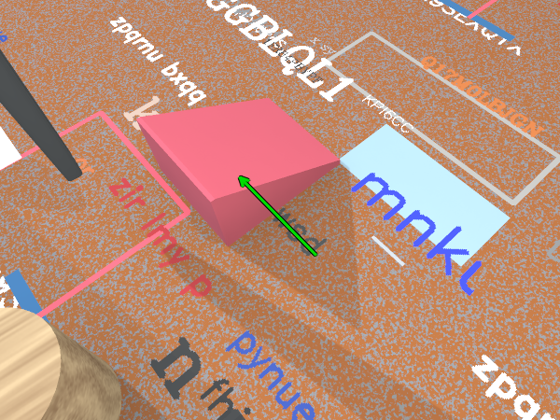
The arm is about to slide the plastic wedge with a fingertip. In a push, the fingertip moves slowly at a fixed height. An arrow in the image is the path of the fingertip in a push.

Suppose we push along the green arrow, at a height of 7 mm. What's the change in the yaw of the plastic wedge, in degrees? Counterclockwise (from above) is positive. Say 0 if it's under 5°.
0
